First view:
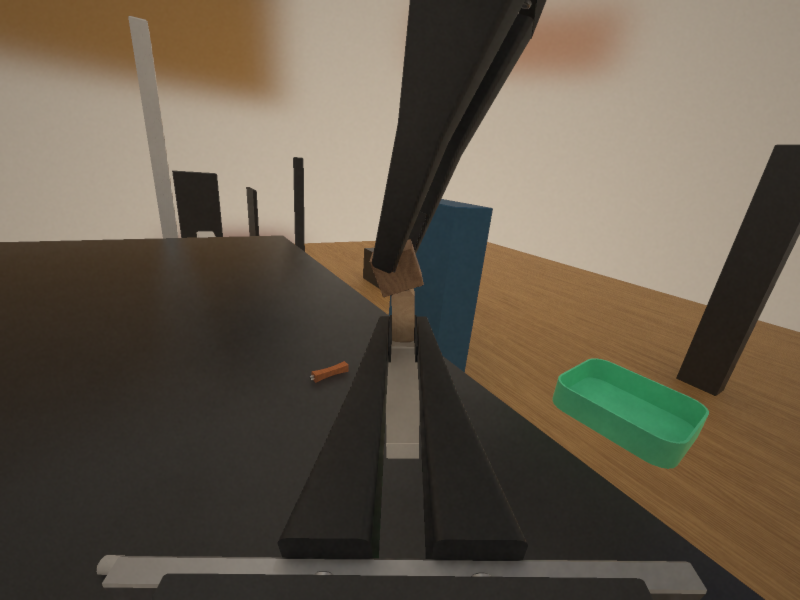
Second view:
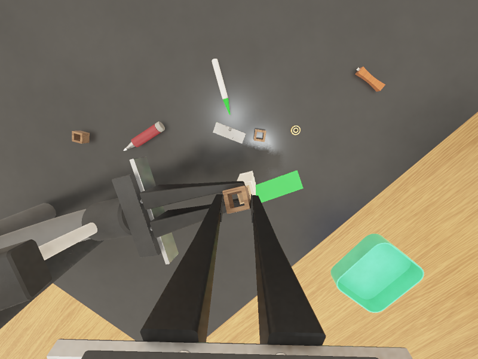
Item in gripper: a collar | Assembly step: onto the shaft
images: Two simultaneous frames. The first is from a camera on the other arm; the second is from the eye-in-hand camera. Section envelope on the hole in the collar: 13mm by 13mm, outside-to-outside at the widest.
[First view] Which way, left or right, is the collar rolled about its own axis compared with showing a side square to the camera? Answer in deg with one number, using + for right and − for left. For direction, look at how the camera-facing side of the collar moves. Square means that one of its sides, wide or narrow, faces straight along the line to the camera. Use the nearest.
-6

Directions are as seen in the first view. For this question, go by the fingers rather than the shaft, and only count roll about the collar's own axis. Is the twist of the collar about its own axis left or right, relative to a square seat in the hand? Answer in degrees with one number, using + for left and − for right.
-15

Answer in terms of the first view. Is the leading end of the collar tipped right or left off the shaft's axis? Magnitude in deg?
right, 18°

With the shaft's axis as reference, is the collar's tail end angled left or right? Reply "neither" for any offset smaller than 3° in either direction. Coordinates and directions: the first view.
left

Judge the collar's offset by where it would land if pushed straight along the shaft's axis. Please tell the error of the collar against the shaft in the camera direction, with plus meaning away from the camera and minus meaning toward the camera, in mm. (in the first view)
-4 mm
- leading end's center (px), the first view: (403, 284)
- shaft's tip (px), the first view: (403, 288)
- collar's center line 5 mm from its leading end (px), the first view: (399, 275)
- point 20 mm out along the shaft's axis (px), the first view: (403, 250)
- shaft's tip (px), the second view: (244, 198)
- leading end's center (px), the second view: (239, 200)
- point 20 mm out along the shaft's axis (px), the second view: (242, 204)
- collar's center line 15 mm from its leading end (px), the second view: (236, 199)
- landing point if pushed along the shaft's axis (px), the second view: (239, 198)
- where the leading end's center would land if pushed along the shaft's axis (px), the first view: (403, 291)

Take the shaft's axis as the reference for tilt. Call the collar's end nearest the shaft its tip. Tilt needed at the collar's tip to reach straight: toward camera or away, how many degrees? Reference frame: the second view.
Toward, 16°
